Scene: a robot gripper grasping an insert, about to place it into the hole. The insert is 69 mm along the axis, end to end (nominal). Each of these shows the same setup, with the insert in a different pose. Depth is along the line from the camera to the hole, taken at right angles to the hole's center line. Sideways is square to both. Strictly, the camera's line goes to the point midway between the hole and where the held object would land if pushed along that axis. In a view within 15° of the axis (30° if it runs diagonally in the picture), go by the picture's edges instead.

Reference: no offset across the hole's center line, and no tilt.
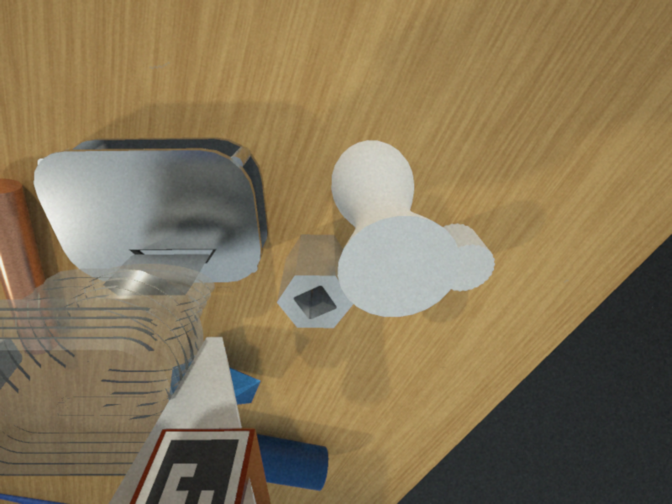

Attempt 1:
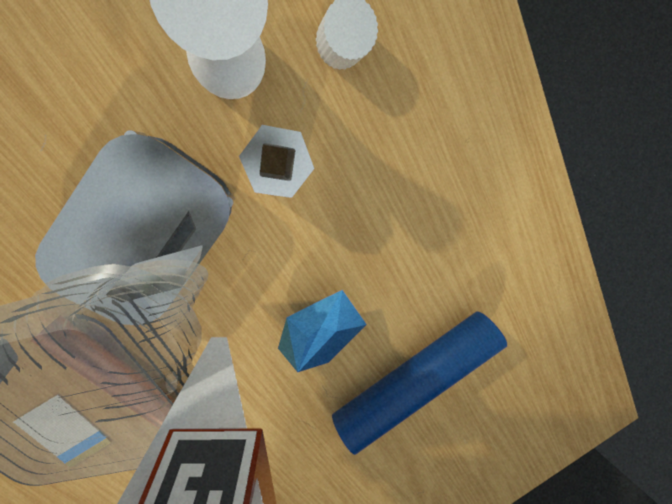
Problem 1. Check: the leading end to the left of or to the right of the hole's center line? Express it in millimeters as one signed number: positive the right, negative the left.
+2.3

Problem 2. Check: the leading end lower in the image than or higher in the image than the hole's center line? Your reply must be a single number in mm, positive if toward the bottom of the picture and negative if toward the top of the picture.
+0.8

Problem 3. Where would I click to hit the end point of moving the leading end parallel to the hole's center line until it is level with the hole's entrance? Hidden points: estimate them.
[179, 248]

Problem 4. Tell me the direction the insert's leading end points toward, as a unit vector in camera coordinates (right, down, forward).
[0.00, -0.51, 0.86]

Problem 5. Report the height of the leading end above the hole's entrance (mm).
15.0 mm

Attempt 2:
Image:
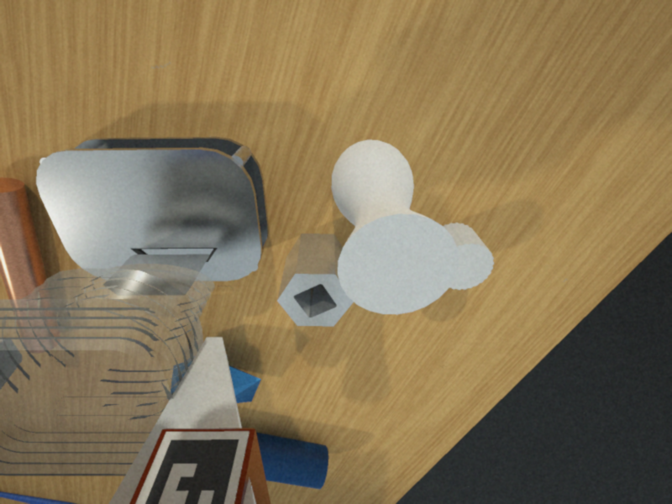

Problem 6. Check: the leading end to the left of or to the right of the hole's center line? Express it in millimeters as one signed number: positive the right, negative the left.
0.0

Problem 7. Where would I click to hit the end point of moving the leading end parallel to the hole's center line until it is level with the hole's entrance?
[175, 255]

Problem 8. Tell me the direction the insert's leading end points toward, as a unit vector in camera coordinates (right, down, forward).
[0.01, -0.51, 0.86]

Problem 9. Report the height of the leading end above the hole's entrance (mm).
2.9 mm

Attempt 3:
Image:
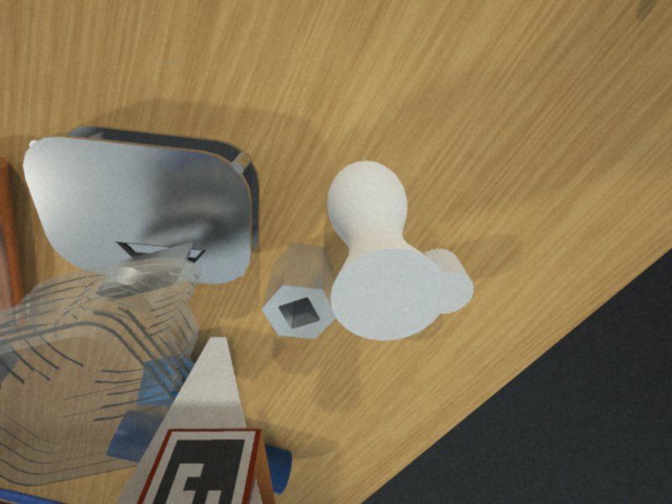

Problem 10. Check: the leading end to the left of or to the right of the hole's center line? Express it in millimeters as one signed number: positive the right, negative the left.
0.0

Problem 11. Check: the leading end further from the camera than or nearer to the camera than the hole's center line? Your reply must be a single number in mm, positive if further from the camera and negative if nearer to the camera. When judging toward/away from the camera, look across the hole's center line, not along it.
+0.1

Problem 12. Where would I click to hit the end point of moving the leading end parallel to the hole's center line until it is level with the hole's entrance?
[162, 253]

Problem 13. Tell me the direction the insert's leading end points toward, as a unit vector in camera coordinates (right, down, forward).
[-0.06, -0.55, 0.83]

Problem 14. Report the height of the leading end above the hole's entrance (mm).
1.6 mm

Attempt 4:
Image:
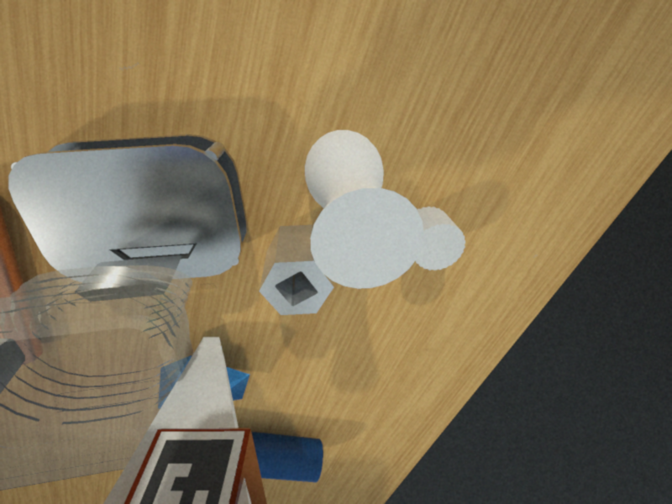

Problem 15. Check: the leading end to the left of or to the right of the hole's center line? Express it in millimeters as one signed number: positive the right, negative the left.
-1.5

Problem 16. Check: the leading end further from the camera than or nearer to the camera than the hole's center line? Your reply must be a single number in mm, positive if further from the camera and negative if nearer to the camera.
+3.6

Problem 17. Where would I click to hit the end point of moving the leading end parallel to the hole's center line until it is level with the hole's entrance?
[147, 257]

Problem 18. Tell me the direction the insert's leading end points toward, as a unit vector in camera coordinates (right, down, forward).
[-0.17, -0.47, 0.86]

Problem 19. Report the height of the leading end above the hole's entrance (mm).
4.8 mm

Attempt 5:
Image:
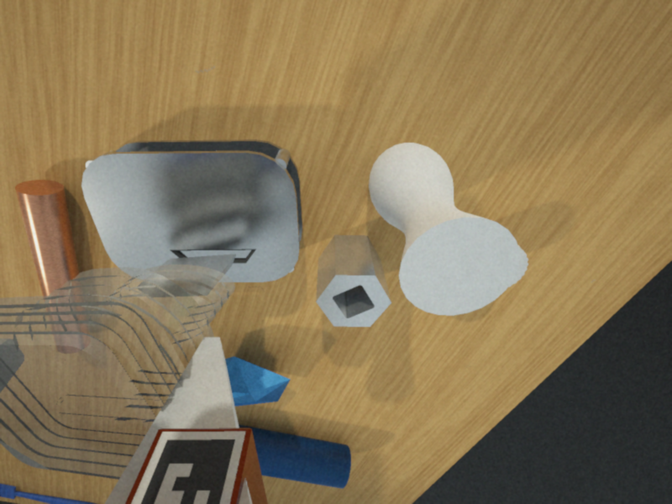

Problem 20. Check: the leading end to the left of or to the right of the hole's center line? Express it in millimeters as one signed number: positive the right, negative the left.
-2.5

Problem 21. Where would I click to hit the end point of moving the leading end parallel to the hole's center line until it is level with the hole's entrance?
[208, 254]

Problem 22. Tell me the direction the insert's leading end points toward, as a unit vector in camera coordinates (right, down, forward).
[0.20, -0.49, 0.85]

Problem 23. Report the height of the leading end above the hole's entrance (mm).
4.8 mm

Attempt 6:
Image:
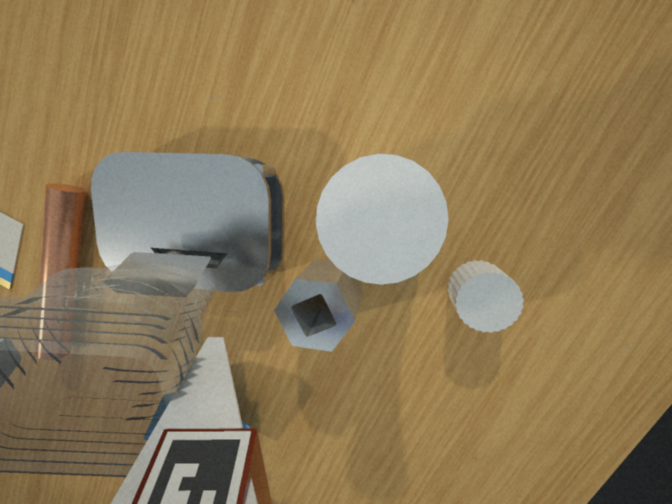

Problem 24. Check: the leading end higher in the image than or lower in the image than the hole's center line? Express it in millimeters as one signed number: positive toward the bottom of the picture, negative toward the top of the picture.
-1.9

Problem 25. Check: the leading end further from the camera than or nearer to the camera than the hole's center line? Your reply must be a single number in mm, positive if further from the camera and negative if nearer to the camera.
+1.8

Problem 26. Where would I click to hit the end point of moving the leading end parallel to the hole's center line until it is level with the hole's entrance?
[183, 255]

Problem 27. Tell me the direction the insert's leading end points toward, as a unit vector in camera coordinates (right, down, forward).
[0.00, -0.51, 0.86]

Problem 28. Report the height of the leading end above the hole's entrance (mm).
6.7 mm

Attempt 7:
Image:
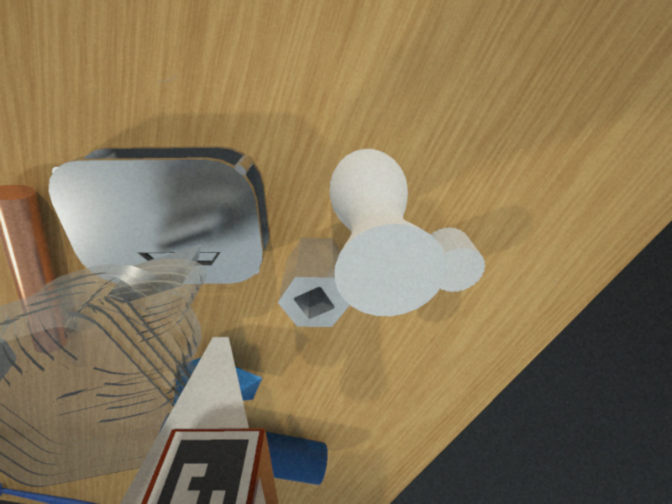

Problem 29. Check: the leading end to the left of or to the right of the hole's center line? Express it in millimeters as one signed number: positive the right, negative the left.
-3.1

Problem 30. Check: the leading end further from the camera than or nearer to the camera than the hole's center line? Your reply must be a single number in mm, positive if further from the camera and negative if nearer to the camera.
-3.6

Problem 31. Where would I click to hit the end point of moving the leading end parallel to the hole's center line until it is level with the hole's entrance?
[178, 249]

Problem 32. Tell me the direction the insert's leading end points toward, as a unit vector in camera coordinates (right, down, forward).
[0.00, -0.51, 0.86]

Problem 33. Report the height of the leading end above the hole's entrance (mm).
7.5 mm
